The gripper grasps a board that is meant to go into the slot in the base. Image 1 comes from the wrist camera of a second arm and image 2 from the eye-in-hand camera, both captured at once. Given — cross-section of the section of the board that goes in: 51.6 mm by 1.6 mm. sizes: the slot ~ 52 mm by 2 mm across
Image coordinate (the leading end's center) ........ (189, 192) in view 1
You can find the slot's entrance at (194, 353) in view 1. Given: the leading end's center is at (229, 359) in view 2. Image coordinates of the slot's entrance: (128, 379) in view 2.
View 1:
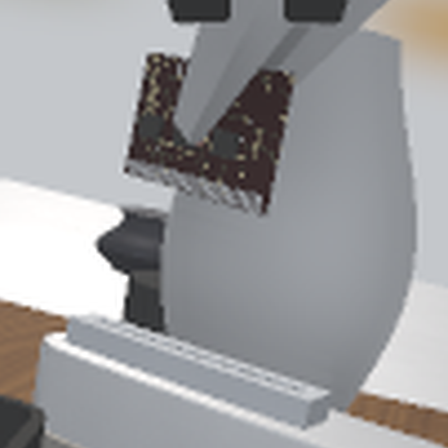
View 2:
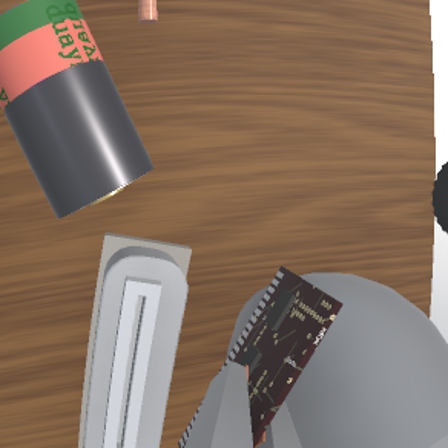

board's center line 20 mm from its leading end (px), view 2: (252, 395)
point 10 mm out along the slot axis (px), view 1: (203, 307)
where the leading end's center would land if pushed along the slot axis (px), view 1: (166, 318)
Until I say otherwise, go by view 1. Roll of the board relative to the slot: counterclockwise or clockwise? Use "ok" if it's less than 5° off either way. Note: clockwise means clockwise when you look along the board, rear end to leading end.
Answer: clockwise
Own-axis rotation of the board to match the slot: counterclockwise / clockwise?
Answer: counterclockwise
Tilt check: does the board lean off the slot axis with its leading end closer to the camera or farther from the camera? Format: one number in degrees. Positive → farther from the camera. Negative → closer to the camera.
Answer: -1
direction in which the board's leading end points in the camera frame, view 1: [-0.20, 0.98, 0.08]
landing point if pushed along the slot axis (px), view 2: (206, 321)
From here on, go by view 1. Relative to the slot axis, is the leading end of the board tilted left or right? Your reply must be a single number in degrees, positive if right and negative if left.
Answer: 0
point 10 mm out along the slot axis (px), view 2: (130, 393)
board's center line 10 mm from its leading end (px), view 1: (198, 150)
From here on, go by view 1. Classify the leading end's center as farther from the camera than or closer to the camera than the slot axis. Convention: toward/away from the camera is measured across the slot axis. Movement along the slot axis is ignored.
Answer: farther
